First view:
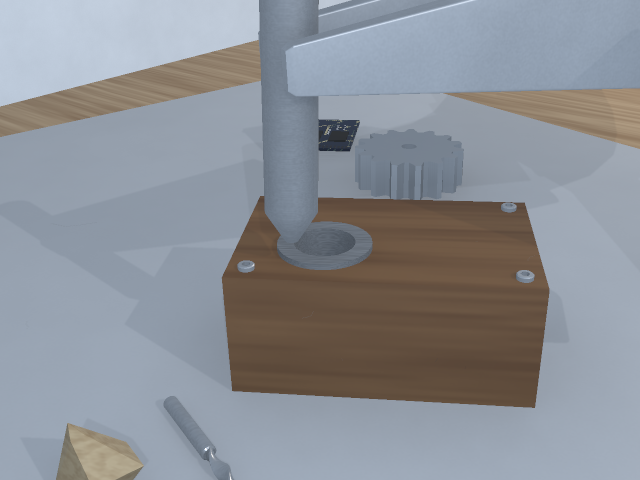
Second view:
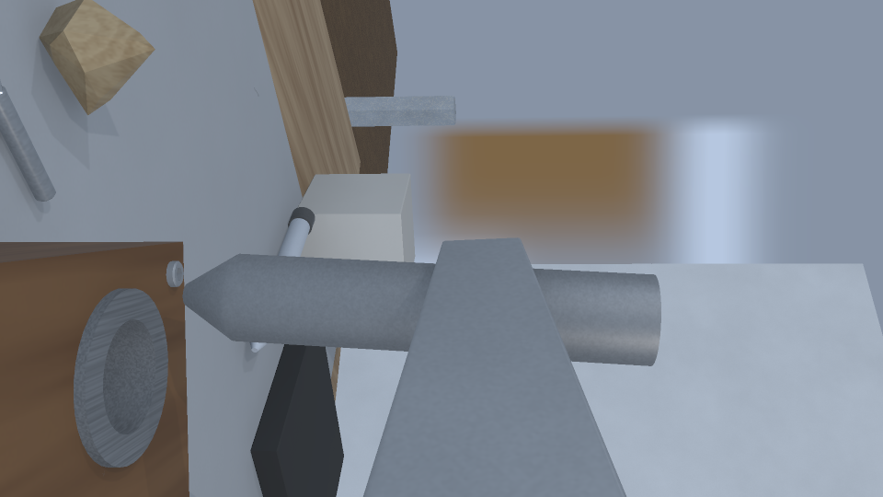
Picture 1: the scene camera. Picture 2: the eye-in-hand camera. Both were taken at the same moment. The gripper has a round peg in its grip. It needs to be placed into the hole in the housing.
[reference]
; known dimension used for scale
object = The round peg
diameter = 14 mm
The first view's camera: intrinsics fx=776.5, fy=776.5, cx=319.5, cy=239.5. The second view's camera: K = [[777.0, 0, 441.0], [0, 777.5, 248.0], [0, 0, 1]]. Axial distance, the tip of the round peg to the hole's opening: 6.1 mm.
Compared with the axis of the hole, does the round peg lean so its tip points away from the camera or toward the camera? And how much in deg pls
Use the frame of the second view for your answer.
1 degree away
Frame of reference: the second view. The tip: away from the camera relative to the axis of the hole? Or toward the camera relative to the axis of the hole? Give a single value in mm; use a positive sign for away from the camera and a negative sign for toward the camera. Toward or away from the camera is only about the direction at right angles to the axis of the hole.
5.3
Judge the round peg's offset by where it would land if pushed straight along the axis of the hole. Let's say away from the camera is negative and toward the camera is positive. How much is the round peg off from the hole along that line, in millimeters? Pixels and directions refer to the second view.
-5.3 mm
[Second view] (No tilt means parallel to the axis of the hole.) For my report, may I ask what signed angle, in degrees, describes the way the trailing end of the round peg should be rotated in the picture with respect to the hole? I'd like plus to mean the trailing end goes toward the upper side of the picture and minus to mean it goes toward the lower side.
+3°
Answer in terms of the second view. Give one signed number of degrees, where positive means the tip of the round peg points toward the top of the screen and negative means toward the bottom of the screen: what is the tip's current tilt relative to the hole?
3
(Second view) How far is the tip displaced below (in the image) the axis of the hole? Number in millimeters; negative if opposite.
-12.9
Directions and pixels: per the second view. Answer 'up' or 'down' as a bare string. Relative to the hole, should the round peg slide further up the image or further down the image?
down
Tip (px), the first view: (291, 240)
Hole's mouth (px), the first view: (324, 241)
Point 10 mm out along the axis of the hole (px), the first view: (323, 209)
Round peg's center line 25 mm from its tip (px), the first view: (290, 150)
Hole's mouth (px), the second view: (131, 376)
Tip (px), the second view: (187, 294)
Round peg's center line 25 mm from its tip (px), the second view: (339, 302)
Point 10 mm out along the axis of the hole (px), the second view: (195, 376)
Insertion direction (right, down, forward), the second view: [-1.00, 0.00, 0.07]
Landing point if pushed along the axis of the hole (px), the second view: (150, 294)
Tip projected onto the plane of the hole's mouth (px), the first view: (292, 260)
